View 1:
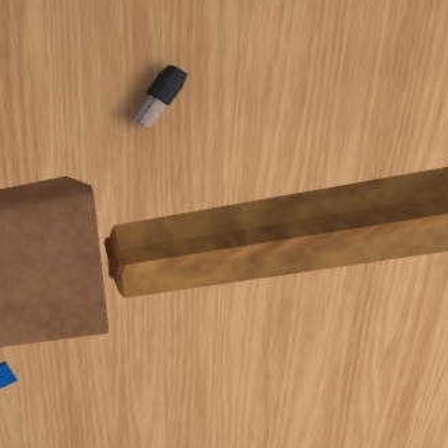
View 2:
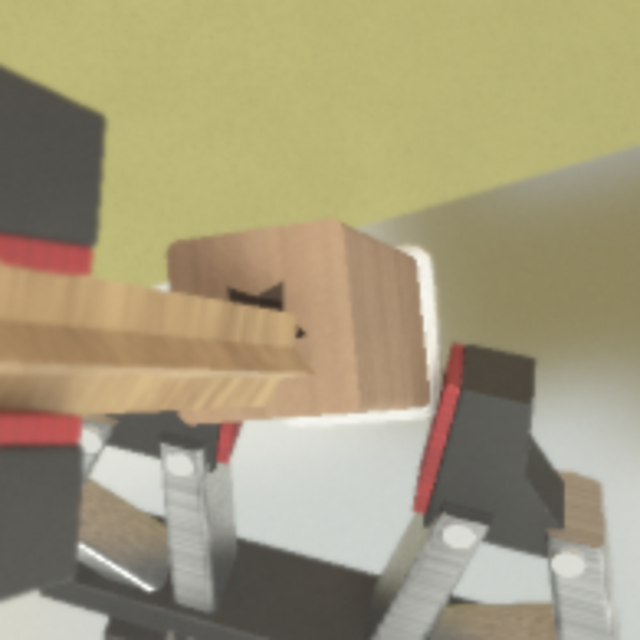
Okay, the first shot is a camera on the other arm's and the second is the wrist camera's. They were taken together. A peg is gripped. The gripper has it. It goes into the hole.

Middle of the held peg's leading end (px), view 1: (111, 261)
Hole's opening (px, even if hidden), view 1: (84, 247)
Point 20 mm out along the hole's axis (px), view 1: (220, 225)
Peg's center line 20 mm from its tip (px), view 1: (256, 238)
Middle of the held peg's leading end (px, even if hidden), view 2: (269, 355)
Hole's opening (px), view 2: (258, 324)
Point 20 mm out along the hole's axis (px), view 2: (198, 315)
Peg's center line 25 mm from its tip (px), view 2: (190, 349)
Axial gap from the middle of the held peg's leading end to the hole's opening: 3.0 mm
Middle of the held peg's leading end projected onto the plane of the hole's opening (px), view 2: (276, 355)
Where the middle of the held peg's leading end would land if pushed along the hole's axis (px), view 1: (91, 264)
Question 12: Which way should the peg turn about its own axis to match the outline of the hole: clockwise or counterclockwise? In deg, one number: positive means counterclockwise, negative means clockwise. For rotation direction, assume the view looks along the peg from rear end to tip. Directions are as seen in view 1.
7.9
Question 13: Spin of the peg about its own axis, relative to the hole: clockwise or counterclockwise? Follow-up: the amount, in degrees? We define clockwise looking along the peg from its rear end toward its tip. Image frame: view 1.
7.9° clockwise
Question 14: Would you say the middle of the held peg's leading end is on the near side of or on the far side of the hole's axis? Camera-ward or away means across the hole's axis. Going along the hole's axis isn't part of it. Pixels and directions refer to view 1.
Near side
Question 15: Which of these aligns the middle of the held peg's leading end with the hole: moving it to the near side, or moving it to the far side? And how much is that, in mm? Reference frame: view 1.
3.4 mm to the far side
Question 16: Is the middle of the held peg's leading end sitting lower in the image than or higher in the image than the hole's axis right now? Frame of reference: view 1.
Lower
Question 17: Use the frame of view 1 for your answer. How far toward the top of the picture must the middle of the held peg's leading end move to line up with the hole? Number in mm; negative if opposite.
2.8
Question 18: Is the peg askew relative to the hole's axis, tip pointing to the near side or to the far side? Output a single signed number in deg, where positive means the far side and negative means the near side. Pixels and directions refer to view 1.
0.1
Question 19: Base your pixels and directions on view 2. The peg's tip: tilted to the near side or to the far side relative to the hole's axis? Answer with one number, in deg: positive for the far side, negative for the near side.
-0.1
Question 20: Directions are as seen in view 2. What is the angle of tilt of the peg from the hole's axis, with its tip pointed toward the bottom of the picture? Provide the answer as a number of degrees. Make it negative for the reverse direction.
0.0
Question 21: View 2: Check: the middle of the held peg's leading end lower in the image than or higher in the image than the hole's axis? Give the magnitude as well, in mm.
3.5 mm lower
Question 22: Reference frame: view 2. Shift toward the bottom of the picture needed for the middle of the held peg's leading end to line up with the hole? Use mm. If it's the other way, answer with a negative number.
-3.5
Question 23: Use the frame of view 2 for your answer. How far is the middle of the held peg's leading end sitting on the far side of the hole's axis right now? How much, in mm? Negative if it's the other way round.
-2.7
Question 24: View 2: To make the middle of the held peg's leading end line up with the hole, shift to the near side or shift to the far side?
Far side
